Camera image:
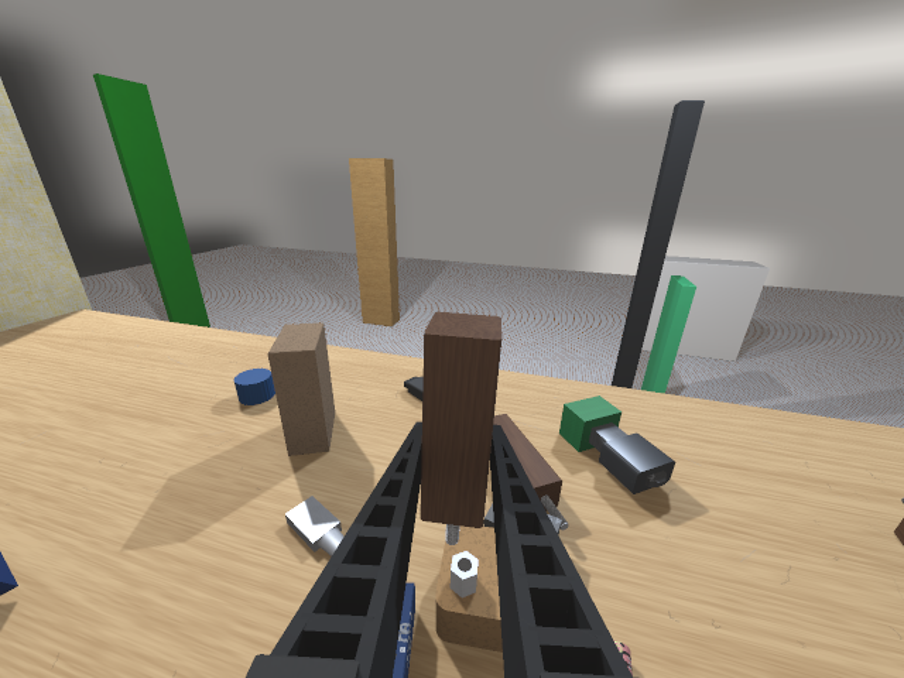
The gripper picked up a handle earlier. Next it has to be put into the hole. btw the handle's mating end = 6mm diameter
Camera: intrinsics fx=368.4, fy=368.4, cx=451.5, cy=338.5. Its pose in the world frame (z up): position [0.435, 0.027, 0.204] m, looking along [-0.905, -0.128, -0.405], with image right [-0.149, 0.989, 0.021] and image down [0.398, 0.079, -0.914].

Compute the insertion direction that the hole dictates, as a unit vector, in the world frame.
[0.00, 0.00, -1.00]
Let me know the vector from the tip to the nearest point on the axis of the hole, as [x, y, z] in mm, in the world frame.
[-4.0, 5.8, 0.0]
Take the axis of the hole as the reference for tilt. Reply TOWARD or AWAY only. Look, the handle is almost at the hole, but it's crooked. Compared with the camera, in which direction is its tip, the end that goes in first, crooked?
TOWARD
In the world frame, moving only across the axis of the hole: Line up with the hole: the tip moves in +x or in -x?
-x
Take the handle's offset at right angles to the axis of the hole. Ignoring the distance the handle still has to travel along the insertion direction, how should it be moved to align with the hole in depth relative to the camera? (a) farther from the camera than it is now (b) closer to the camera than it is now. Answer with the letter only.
a
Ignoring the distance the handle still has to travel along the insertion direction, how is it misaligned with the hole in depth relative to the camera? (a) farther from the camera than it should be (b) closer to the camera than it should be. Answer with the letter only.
b
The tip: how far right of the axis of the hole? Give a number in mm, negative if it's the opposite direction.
-6.2
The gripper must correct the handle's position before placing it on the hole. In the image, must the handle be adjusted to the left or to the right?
To the right
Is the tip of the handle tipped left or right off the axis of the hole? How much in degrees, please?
1 degree left
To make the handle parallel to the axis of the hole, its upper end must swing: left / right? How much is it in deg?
1 degree left
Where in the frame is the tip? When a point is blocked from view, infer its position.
[452, 539]
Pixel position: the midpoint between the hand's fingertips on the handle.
[457, 435]
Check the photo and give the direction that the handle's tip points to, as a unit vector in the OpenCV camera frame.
[-0.05, 0.93, 0.36]
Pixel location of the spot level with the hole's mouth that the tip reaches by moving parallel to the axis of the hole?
[451, 571]
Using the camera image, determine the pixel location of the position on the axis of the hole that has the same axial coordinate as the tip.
[466, 533]
